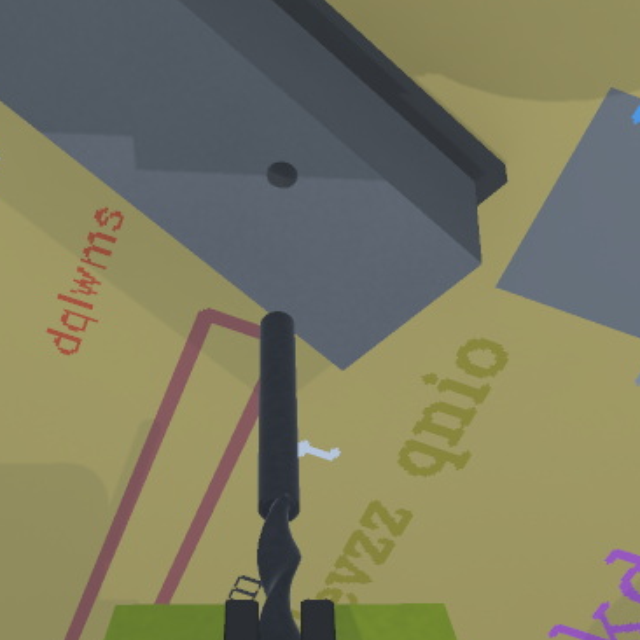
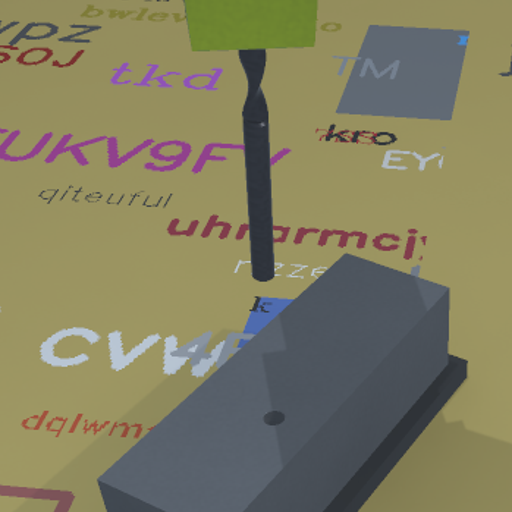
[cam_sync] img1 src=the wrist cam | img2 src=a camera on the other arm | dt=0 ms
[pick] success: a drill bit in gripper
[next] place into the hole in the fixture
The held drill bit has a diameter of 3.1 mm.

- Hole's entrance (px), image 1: (281, 175)
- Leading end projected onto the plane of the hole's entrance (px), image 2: (282, 424)
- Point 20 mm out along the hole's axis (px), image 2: (260, 316)
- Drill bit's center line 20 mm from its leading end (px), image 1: (278, 470)
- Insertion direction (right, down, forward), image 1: [0.10, -0.55, 0.83]
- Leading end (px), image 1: (277, 323)
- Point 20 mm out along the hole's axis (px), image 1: (264, 279)
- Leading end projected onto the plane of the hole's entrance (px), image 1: (299, 167)
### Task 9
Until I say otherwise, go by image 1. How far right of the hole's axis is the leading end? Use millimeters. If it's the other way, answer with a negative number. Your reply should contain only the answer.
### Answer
1.8
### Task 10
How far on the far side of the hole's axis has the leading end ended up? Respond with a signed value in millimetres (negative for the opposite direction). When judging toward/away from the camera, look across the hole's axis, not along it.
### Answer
-1.3
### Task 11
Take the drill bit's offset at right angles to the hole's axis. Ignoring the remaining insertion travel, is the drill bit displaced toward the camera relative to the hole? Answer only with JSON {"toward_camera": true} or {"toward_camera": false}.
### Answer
{"toward_camera": true}
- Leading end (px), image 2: (263, 276)
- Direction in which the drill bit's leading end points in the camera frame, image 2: [-0.09, 0.68, 0.73]
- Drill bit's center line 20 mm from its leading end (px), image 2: (257, 150)
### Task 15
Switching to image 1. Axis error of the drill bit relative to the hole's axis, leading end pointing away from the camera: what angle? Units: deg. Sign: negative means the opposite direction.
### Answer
4
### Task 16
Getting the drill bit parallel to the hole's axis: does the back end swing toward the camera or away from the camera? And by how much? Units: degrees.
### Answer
4 degrees away
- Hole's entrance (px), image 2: (273, 417)
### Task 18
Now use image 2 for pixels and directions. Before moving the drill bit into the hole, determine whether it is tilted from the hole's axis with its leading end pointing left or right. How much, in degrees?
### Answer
3 degrees left
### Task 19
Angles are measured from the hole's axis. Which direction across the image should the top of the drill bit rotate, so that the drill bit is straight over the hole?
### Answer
Left
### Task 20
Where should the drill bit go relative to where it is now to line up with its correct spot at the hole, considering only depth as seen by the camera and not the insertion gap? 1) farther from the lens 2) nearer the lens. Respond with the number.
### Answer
1
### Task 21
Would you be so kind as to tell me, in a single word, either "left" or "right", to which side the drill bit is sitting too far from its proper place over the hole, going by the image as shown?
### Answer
right
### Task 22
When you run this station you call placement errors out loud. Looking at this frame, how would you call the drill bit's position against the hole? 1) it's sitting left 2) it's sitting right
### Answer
2
